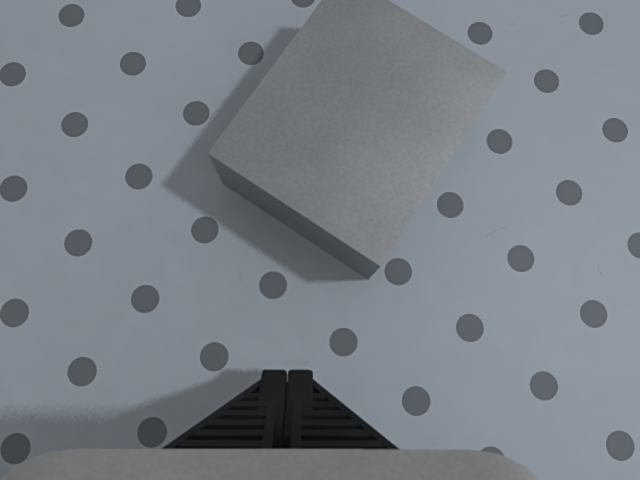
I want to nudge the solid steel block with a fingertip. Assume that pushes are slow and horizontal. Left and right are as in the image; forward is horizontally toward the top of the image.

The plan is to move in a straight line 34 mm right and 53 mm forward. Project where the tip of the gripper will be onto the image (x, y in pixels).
(424, 167)

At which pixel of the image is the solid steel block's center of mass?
(355, 131)

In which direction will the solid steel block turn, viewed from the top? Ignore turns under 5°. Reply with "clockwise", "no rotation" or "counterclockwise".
counterclockwise

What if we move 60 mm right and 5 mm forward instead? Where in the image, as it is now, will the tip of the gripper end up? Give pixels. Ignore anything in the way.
(541, 358)

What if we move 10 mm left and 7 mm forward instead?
(243, 350)
